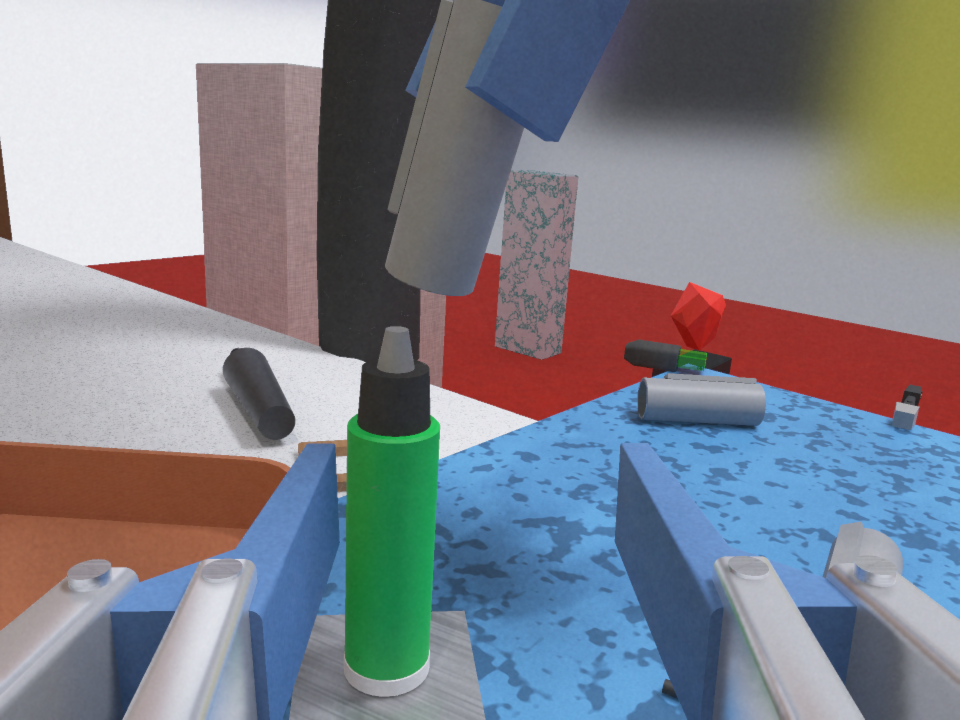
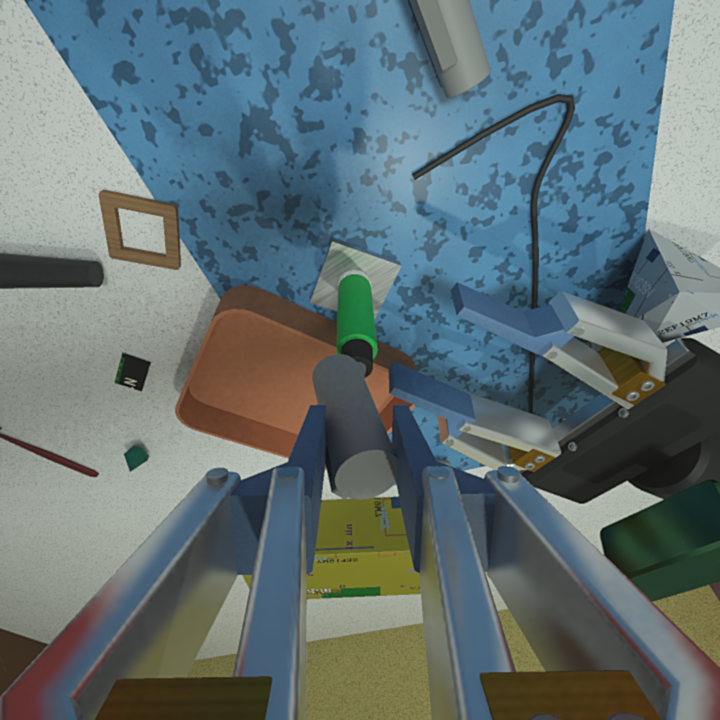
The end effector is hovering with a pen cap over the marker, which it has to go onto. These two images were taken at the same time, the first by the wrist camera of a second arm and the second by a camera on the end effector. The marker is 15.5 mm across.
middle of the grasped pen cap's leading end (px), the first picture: (429, 277)
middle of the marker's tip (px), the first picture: (397, 329)
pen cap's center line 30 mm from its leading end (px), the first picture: (468, 141)
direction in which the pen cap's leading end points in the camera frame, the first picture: [-0.29, 0.88, 0.37]
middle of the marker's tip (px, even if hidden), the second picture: (358, 380)
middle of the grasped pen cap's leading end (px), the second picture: (336, 375)
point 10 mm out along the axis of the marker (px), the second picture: (358, 396)
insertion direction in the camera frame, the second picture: [-0.03, -0.65, 0.76]
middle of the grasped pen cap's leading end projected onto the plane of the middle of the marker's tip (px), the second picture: (336, 361)
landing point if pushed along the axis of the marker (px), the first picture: (427, 315)
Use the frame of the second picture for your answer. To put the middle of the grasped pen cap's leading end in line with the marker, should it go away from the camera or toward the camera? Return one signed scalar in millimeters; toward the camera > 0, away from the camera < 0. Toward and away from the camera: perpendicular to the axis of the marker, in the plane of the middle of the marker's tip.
-11
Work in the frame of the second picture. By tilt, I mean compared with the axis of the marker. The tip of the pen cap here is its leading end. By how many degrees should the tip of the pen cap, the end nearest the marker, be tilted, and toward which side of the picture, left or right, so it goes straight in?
10.9° to the right
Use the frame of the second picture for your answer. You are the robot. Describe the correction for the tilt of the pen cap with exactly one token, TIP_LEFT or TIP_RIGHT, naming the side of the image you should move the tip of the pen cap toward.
TIP_RIGHT
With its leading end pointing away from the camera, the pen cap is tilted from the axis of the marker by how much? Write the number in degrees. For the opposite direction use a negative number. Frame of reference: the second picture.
9.4
